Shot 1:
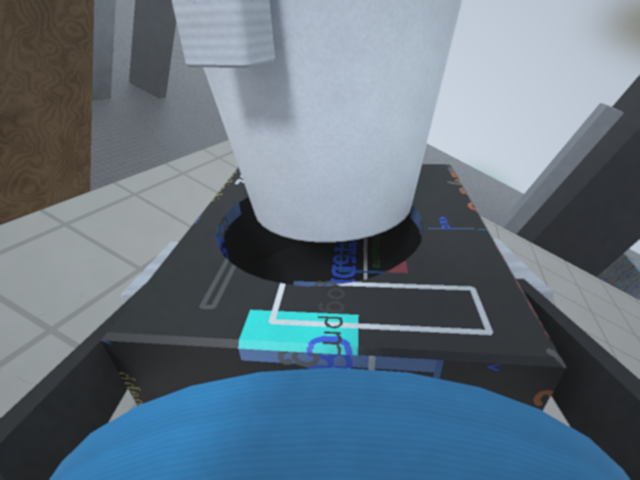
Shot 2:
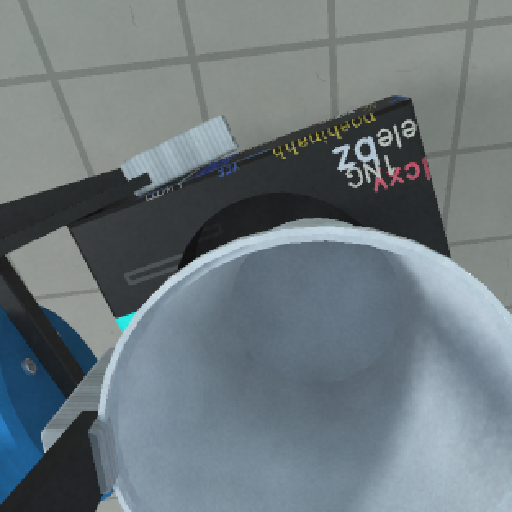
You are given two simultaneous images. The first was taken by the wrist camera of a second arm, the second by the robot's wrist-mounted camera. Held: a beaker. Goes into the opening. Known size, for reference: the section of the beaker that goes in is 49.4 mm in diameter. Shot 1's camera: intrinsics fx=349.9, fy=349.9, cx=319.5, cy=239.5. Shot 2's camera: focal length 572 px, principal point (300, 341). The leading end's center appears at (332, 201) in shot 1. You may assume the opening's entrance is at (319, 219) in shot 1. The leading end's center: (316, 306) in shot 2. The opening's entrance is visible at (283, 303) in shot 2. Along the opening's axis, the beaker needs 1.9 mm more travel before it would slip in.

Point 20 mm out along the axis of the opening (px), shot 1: (316, 156)
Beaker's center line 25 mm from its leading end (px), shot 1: (328, 121)
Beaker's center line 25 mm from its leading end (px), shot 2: (317, 340)
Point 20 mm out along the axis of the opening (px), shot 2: (278, 331)
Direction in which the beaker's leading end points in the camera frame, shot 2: [0.01, -0.38, 0.92]
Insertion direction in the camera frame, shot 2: [0.03, -0.42, 0.91]
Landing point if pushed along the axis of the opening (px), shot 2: (316, 303)
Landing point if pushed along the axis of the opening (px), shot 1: (332, 206)

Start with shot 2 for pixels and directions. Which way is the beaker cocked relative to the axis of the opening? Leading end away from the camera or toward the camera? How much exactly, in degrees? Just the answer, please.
Away, 2 degrees

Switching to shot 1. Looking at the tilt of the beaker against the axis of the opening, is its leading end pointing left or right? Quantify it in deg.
Right, 2 degrees

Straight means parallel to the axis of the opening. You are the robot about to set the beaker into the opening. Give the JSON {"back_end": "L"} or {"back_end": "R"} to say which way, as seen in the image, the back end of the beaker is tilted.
{"back_end": "L"}

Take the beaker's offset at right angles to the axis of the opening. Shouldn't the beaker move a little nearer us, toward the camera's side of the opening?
Yes
